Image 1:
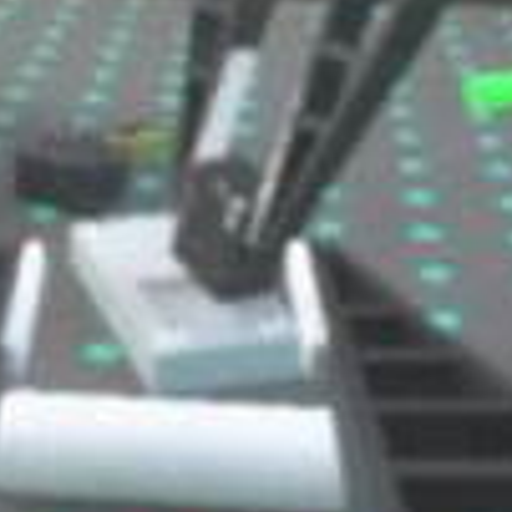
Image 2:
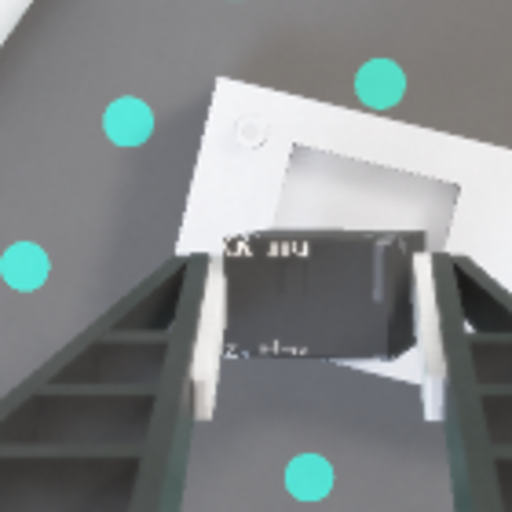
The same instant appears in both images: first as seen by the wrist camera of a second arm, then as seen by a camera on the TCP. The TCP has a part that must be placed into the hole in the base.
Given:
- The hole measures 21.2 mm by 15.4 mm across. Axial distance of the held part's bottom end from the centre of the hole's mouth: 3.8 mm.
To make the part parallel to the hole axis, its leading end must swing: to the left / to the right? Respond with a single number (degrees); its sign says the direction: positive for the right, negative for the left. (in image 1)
7.8
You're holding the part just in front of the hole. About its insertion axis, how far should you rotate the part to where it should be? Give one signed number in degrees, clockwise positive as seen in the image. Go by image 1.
+13.6°
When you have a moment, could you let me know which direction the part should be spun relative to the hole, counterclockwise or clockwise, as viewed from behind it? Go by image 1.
Clockwise
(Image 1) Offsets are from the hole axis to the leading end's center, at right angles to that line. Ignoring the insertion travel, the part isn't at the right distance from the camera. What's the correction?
Bring it closer to the camera.
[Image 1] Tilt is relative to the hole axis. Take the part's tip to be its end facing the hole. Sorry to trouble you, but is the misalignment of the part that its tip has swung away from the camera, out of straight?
Yes
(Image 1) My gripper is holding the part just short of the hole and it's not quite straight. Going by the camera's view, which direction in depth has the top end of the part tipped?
Toward the camera
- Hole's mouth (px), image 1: (186, 297)
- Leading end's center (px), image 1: (220, 275)
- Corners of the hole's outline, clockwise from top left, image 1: (133, 279), (205, 271), (241, 315), (165, 325)
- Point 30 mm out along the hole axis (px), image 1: (191, 154)
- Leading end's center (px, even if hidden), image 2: (347, 283)
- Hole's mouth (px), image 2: (361, 225)
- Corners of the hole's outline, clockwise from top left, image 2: (292, 142), (461, 185), (429, 307), (262, 265)
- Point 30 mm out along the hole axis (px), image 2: (361, 228)
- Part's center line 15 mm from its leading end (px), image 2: (320, 293)
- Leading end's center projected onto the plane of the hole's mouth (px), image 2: (348, 282)
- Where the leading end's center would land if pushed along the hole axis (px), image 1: (219, 292)
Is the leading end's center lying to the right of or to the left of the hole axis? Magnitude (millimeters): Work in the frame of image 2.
1.6 mm left
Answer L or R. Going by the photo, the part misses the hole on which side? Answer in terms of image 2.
L
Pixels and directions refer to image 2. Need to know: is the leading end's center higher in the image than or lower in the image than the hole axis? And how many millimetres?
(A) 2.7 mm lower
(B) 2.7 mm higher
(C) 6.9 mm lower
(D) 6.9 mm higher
C
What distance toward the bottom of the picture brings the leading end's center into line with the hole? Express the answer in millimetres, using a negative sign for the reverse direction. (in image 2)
-6.9
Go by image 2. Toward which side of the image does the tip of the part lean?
Right
